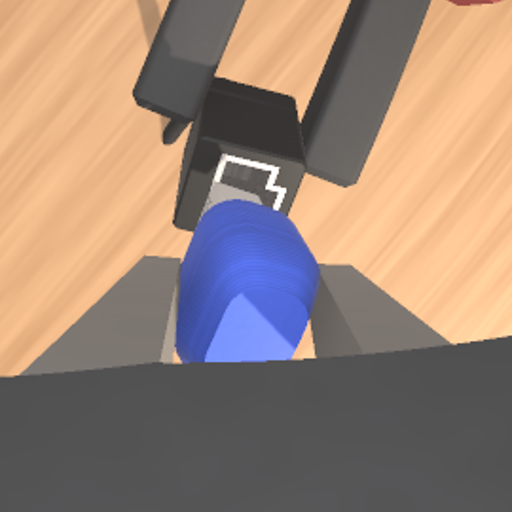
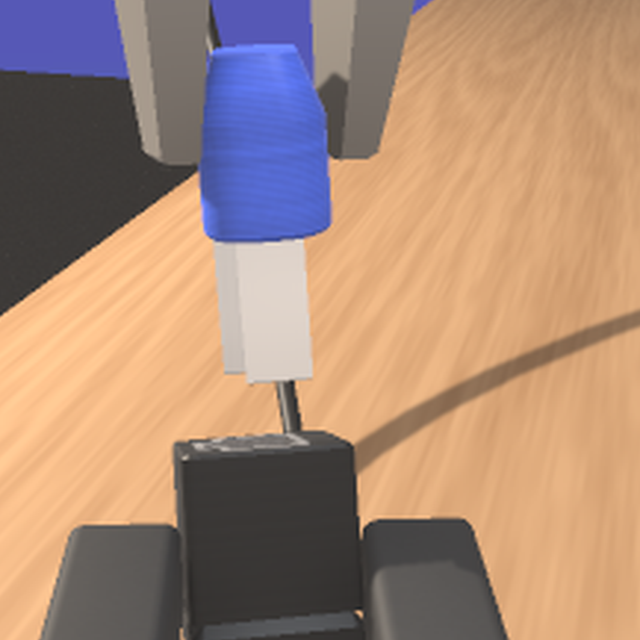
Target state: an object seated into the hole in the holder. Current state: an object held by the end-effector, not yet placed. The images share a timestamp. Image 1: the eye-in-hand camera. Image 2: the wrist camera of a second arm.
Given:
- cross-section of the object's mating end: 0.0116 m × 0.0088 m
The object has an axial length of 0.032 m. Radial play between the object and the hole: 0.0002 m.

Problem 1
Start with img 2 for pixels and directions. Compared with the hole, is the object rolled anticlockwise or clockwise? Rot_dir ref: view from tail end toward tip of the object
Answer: clockwise

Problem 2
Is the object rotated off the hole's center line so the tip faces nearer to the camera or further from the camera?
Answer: further

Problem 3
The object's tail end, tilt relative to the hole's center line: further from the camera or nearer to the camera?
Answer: nearer

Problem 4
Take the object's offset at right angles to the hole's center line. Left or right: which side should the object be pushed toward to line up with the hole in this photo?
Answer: left

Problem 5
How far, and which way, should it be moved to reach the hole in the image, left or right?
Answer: 2 mm left

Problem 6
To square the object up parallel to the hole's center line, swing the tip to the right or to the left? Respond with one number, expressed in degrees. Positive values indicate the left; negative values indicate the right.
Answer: 0.7

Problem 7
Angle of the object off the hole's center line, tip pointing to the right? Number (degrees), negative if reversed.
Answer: 0.7
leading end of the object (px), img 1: (221, 224)
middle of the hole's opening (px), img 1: (238, 197)
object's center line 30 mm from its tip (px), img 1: (252, 330)
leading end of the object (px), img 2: (277, 363)
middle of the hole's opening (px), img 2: (258, 441)
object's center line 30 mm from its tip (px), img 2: (255, 73)
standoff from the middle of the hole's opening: 8 mm
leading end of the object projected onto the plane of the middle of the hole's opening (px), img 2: (282, 440)
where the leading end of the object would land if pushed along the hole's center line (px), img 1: (222, 193)
